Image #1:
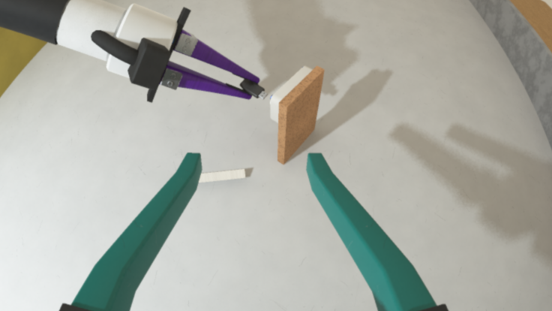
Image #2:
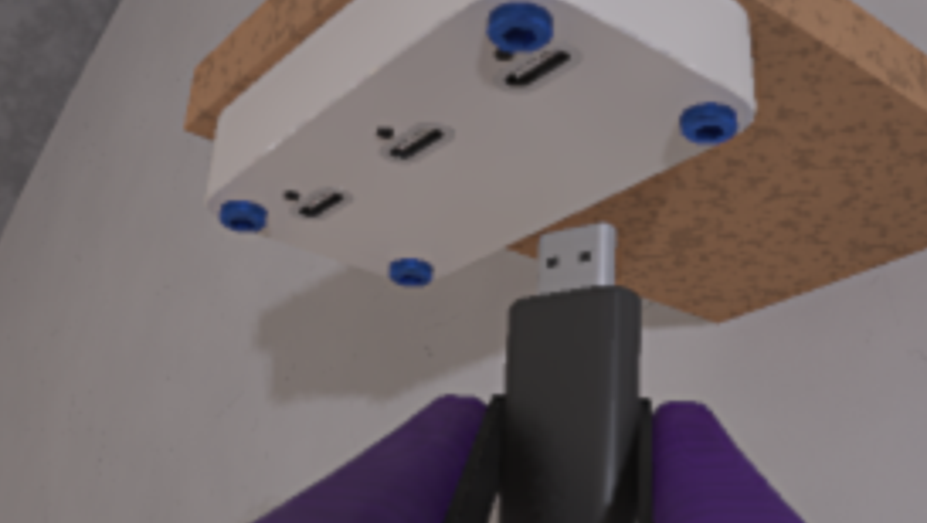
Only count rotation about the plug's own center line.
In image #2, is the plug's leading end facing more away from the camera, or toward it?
Away

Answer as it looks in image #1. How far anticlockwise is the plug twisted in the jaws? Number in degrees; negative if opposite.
-29

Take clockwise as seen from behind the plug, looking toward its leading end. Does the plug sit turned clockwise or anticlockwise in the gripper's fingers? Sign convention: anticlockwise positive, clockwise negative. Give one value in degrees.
29

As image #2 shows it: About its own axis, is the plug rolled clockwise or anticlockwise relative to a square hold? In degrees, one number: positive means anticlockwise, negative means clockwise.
29
